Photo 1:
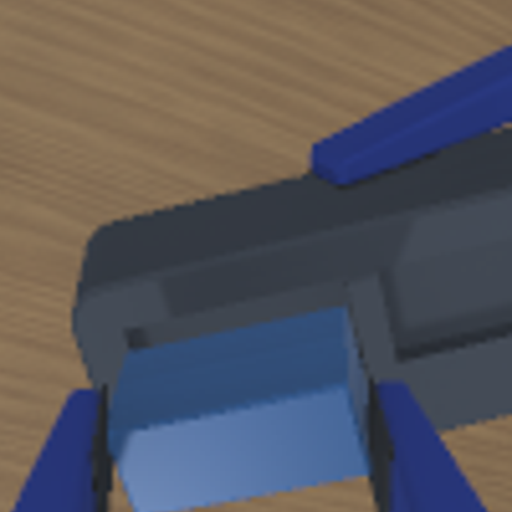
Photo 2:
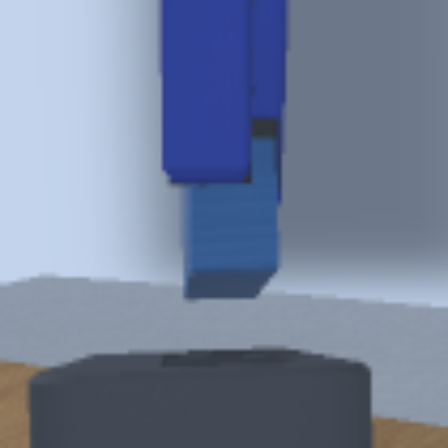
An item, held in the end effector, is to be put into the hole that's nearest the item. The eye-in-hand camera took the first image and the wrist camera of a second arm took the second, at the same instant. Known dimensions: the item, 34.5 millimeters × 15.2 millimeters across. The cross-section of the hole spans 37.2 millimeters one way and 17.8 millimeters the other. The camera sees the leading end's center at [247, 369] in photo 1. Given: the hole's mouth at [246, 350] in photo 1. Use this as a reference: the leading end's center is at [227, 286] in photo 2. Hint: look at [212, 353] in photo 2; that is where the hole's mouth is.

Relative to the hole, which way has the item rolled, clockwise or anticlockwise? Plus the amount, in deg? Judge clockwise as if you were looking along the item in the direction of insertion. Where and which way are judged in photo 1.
Anticlockwise, 1.8 degrees
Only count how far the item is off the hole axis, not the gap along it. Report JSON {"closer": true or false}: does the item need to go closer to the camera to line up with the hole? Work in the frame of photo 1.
{"closer": false}
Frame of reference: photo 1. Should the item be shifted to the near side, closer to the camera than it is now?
No
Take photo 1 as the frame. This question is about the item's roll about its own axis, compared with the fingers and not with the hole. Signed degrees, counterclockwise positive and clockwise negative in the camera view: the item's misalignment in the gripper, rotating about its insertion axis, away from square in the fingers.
14.8°
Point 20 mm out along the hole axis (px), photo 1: [252, 412]
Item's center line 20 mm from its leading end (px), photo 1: [239, 440]
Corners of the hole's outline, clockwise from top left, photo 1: [123, 330], [345, 277], [366, 370], [153, 420]
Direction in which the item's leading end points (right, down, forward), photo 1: [0.02, -0.45, 0.89]
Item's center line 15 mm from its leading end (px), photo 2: [225, 209]
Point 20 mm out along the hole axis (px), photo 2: [209, 247]
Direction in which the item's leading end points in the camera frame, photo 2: [0.03, 1.00, -0.04]
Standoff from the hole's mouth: 12.4 mm
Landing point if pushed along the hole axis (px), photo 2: [229, 352]
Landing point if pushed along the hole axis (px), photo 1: [244, 333]
